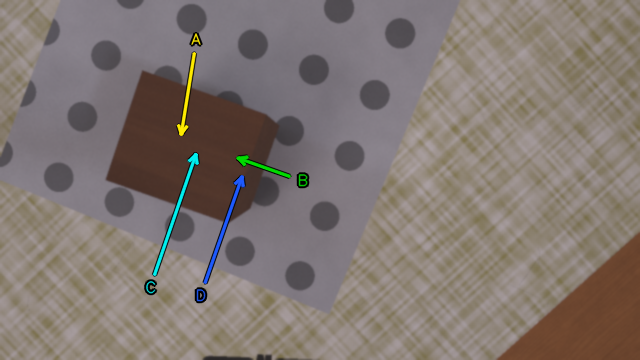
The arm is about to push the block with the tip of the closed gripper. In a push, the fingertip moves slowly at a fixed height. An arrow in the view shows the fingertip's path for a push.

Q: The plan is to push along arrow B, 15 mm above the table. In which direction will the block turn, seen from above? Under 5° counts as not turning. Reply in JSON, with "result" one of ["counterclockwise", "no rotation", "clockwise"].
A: {"result": "no rotation"}
